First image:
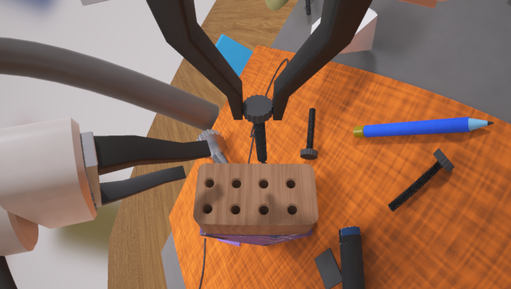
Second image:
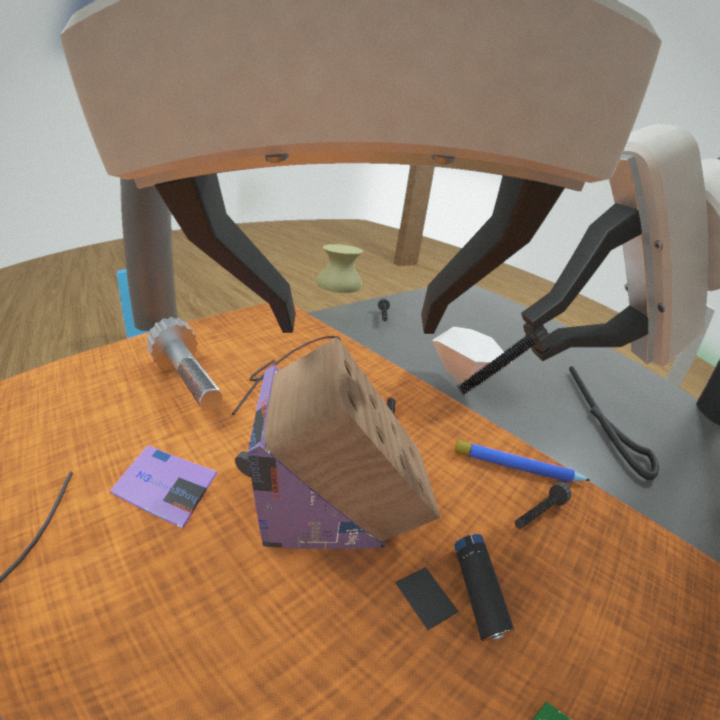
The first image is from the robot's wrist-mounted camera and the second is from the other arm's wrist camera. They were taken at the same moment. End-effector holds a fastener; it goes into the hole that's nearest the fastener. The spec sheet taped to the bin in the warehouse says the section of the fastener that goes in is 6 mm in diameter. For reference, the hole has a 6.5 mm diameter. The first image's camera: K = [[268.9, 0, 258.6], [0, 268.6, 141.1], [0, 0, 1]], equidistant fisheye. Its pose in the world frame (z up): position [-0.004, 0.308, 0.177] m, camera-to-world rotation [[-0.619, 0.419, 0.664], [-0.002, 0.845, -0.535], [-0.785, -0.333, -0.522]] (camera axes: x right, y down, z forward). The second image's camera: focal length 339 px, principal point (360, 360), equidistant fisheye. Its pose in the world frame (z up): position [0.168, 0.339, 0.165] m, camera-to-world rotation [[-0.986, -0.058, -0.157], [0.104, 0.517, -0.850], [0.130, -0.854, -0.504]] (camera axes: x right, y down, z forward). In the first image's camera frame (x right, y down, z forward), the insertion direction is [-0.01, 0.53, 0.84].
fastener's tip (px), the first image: (262, 158)
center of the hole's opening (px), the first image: (263, 183)
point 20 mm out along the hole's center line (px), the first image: (264, 171)
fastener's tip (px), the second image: (459, 390)
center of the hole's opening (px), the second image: (395, 431)
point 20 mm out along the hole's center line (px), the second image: (436, 410)
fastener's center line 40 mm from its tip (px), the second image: (533, 337)
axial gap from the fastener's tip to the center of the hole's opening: 32 mm
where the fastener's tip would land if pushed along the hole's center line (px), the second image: (392, 425)
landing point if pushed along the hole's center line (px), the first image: (261, 180)
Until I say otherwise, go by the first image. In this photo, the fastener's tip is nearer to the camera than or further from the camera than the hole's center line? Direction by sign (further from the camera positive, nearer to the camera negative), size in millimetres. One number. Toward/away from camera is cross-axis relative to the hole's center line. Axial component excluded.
2
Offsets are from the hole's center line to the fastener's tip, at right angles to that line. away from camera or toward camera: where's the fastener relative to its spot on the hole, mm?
away from camera, 2 mm
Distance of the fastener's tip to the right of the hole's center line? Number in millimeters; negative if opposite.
-2
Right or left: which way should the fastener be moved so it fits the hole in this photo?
right
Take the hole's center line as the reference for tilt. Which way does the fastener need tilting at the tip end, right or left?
Left
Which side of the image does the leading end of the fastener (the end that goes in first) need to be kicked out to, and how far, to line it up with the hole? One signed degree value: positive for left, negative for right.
4°
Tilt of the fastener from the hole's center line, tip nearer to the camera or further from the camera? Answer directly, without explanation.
nearer
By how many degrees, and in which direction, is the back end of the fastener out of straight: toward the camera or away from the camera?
5°, away from the camera
